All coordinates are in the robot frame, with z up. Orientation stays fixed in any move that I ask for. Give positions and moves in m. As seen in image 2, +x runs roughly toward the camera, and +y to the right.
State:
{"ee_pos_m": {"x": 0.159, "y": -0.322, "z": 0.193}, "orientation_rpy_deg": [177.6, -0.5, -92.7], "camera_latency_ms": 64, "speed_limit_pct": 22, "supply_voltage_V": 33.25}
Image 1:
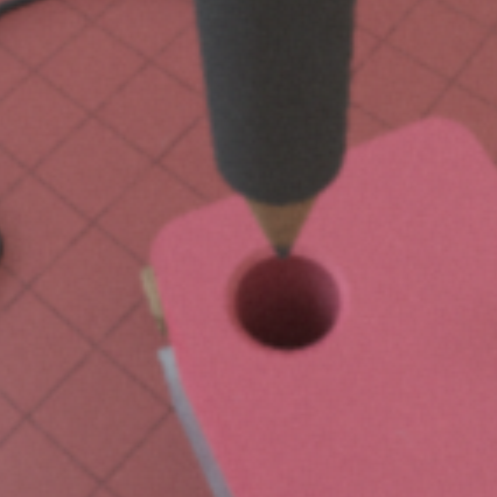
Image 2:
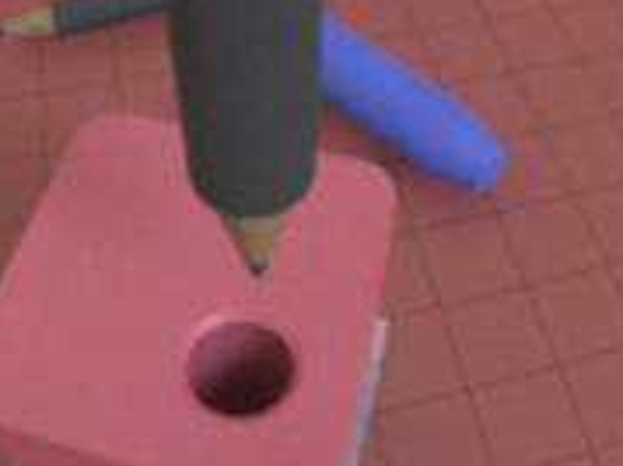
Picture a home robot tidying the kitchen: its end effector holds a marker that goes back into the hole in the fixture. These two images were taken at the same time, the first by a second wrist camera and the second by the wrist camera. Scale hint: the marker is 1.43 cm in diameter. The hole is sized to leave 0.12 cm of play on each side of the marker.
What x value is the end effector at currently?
0.159 m
